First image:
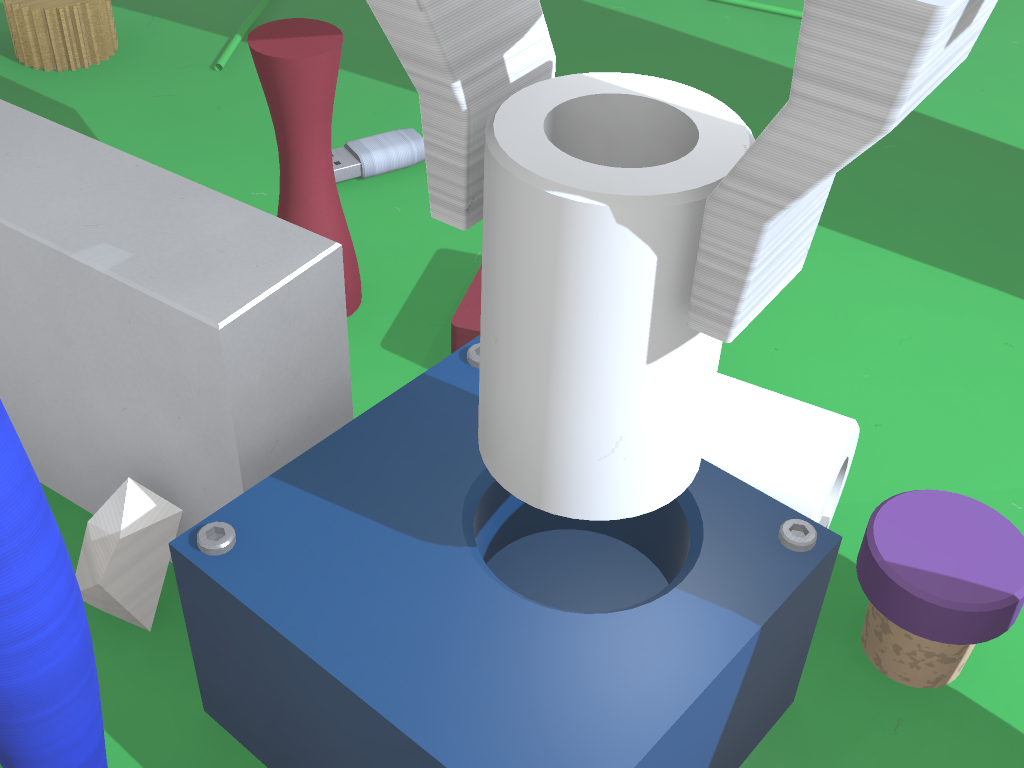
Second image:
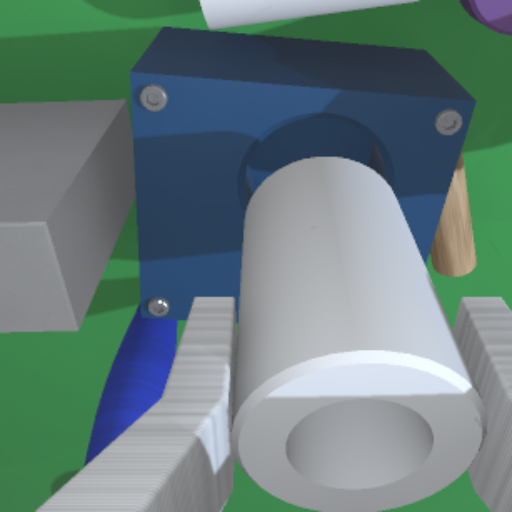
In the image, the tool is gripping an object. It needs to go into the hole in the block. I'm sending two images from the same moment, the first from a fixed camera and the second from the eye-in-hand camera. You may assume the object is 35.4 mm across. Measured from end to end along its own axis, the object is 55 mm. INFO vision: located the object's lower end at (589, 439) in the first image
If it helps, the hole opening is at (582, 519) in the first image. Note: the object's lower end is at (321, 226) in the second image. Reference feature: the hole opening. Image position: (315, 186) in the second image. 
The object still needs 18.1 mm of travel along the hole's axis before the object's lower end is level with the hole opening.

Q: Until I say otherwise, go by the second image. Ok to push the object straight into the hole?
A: Yes. It's lined up and straight, so guide it straight in.
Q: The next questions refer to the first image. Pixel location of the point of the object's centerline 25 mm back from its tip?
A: (602, 312)
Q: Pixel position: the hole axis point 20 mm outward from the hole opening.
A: (591, 430)
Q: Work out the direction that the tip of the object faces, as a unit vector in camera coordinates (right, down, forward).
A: [-0.03, 0.77, 0.64]
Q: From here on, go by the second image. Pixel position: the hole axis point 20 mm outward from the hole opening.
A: (323, 230)
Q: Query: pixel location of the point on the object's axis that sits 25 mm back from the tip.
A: (334, 300)
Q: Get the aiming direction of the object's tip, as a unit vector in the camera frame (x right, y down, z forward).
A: [0.00, -0.51, 0.86]
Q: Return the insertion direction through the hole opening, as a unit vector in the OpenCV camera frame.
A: [0.00, -0.51, 0.86]
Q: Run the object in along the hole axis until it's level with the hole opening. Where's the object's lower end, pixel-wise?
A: (315, 187)
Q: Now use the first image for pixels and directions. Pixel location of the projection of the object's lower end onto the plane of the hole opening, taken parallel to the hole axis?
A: (581, 519)
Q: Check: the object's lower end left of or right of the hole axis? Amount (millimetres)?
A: Left, 0.1 mm
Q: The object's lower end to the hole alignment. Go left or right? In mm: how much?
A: Right, 0.1 mm
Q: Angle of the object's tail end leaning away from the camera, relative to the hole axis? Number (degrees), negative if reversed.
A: 0.1
